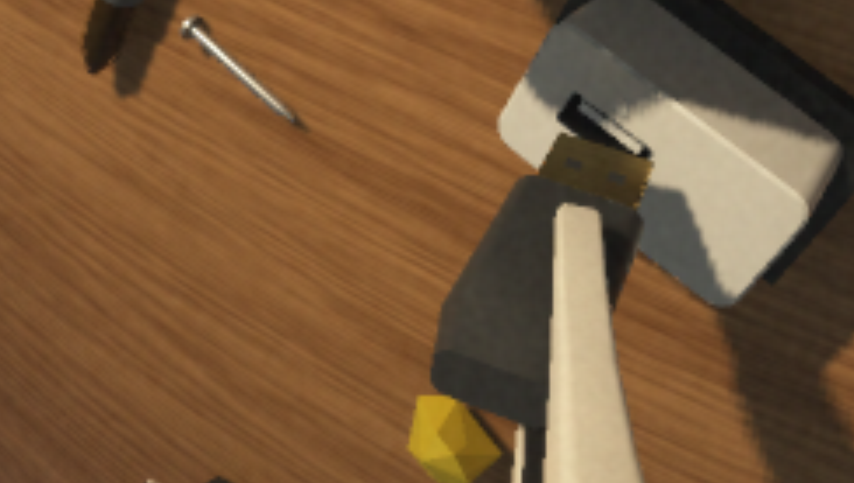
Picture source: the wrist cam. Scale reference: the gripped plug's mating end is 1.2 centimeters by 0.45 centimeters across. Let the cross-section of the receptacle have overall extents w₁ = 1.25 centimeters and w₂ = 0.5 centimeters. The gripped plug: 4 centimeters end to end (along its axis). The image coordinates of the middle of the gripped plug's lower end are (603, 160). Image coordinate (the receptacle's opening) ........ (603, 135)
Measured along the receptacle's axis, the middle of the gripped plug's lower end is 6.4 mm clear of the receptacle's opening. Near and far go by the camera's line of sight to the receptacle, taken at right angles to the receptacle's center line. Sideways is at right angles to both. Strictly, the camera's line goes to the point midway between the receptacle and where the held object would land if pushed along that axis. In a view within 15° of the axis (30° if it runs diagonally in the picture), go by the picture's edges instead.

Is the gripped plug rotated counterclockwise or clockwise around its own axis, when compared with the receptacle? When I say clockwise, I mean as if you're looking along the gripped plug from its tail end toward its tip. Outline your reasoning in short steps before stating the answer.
Across its tip, its midline runs from (556, 144) to (650, 175)
Matched to the receptacle, that would run from (560, 134) to (645, 185)
So it's rolled about 15° counterclockwise
Final answer: counterclockwise
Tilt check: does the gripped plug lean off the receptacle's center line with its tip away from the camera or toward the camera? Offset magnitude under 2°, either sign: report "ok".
away
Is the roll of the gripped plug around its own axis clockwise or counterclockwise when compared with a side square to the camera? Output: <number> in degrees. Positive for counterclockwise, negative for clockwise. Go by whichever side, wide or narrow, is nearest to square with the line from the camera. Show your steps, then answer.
Across its tip, its midline runs from (556, 144) to (650, 175)
Square to the camera, that would run from (558, 139) to (648, 181)
So it's rolled about 8° counterclockwise
Final answer: 8
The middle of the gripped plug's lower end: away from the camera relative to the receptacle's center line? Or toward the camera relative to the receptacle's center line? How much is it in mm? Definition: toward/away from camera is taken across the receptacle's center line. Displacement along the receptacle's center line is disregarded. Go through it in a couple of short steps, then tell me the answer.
Tip at (603, 160), receptacle at (603, 135)
Gap along the axis ≈ 6.4 mm
Pushed straight in, it lands at (625, 138)
Its miss has a component of 12.6 px toward the camera
Scale that way ≈ 6.39 px/mm
Offset = 12.6 / 6.39 = 2.0 mm
Final answer: toward, 2.0 mm
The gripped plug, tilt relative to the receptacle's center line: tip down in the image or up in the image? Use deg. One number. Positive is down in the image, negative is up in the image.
-11
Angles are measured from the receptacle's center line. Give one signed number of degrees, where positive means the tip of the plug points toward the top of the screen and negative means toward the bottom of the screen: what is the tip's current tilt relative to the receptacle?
11
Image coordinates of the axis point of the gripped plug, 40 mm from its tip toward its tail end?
(492, 389)
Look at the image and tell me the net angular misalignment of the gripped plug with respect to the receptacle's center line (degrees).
12°
